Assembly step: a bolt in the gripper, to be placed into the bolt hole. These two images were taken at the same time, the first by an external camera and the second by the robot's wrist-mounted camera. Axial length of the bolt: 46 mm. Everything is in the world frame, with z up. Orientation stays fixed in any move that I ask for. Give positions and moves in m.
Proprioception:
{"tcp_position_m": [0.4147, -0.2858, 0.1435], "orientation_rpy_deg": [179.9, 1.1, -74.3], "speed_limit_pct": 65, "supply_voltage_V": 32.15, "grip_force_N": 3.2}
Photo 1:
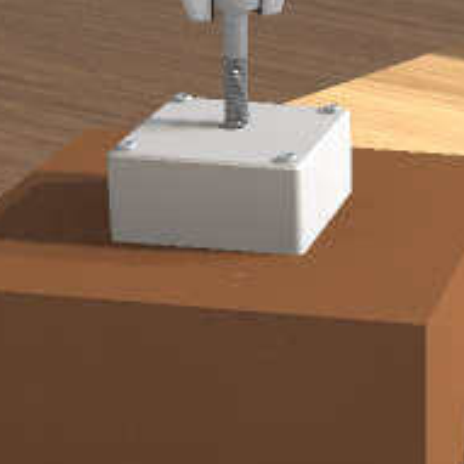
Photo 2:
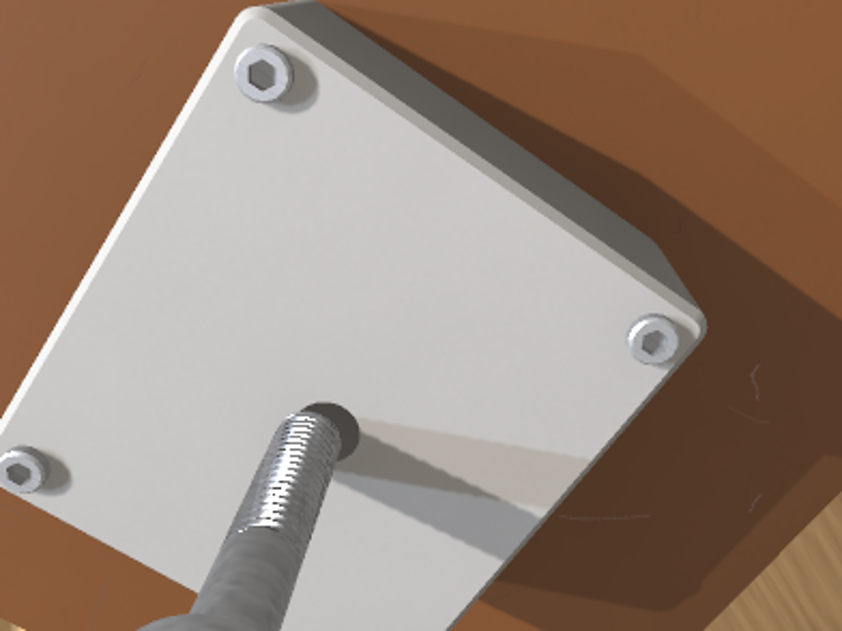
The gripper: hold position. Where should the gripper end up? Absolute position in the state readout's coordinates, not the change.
[0.4147, -0.2858, 0.1435]
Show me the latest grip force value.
3.2 N
